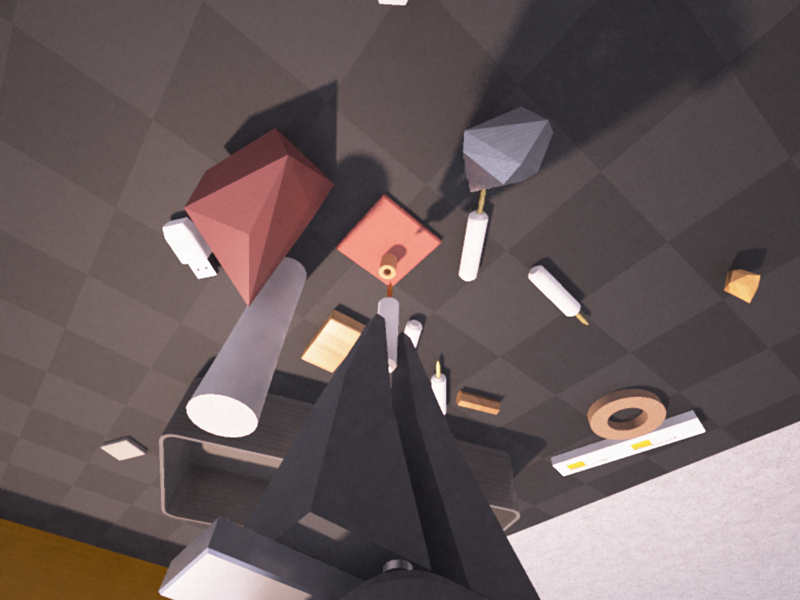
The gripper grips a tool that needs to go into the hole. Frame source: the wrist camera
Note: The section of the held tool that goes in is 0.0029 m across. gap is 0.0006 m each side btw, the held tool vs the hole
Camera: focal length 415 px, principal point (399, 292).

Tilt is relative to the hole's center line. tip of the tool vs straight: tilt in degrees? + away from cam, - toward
-3°

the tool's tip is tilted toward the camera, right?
yes

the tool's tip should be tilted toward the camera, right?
no

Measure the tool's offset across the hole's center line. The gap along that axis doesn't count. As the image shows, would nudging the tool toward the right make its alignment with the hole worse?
Yes

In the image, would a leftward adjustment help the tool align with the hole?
Yes

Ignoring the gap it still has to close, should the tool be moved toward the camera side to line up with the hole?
No

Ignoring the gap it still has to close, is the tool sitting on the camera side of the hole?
Yes

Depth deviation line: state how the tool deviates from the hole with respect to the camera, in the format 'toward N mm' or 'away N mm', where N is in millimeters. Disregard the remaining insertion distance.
toward 3 mm
